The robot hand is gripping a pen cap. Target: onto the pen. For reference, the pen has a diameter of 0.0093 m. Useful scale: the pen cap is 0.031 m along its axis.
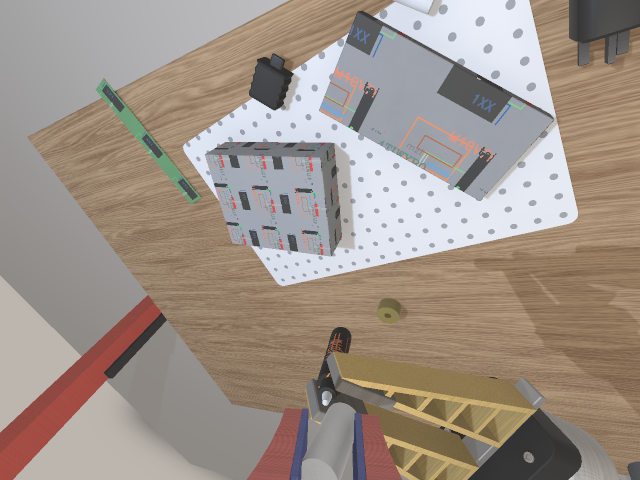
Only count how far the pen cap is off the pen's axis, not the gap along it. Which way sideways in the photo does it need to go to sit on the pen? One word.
left
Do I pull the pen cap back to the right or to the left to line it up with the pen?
left
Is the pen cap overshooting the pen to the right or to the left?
right
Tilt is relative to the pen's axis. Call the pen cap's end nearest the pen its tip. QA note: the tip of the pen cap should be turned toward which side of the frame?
Left
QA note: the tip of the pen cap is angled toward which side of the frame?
Right
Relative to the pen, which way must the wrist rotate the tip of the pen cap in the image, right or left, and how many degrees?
Left, 10 degrees
